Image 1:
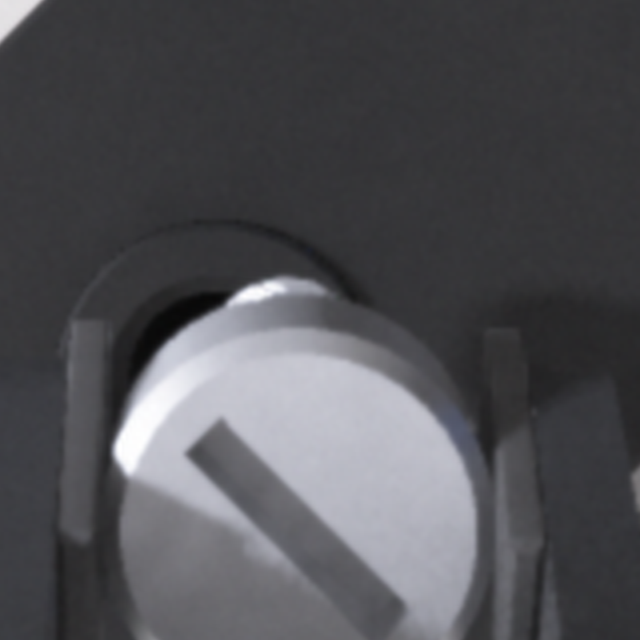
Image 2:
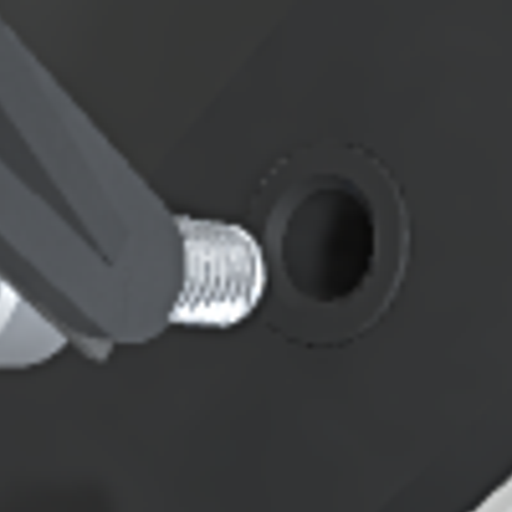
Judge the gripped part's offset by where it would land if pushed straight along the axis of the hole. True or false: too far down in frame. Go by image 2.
True
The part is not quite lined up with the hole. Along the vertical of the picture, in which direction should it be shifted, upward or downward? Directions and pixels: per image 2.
Upward
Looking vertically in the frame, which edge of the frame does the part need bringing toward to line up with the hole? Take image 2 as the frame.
The top edge
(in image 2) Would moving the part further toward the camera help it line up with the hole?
Yes
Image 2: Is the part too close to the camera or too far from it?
Too far
